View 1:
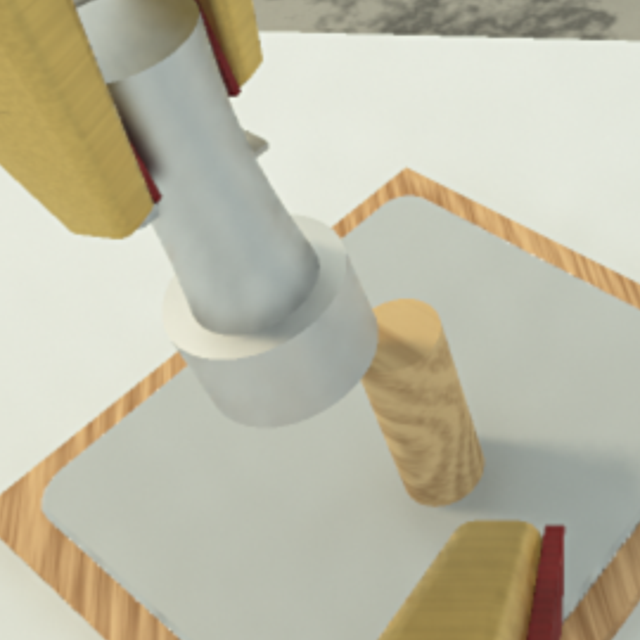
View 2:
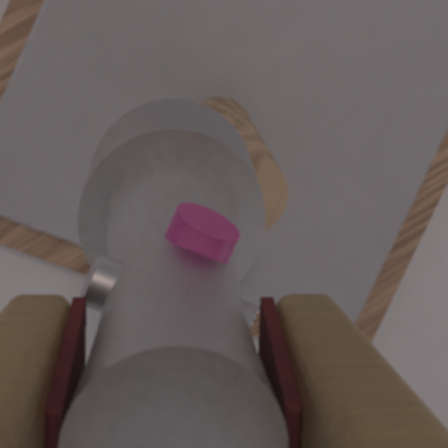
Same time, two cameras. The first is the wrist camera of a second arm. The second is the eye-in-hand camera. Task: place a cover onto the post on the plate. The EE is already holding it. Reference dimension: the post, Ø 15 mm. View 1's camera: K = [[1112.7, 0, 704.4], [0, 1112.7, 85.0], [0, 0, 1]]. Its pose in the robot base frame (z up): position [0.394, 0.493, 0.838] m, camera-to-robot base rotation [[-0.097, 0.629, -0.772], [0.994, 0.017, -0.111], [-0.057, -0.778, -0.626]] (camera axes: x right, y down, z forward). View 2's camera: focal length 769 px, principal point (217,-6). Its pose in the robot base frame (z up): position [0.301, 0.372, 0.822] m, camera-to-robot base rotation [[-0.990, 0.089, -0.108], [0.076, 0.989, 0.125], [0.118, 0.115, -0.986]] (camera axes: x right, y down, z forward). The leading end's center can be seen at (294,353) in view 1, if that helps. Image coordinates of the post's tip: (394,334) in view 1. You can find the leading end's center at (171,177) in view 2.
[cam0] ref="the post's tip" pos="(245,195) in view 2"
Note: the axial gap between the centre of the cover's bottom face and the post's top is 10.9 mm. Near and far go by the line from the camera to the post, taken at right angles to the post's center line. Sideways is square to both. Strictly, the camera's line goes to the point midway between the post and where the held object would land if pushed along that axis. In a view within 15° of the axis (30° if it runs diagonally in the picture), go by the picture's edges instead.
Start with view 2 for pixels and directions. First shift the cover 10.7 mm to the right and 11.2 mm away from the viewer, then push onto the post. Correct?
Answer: No. Tilt the cover's rear end 3 degrees to the right, pivoting on its leading end. Then make that move, and guide it straight on.

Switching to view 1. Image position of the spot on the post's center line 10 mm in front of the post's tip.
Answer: (380,293)

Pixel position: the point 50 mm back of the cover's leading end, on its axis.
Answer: (159,109)

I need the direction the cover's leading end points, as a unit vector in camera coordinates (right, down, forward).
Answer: [0.07, 0.74, 0.67]

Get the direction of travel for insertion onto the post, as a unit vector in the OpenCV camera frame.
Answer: [0.06, 0.78, 0.63]

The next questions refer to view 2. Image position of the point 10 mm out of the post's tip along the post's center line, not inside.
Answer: (255,218)

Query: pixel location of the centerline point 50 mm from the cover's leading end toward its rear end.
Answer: (173,365)

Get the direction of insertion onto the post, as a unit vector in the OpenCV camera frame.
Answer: [-0.12, -0.12, 0.99]

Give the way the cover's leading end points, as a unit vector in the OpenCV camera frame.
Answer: [-0.06, -0.11, 0.99]

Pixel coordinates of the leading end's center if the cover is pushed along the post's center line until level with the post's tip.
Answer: (168,154)

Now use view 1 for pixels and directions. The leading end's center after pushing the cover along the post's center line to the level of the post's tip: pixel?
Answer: (314,397)

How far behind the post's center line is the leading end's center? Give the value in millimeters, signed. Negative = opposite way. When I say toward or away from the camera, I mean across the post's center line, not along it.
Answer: -5.2

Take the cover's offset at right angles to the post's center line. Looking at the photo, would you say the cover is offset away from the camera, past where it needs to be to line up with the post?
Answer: No
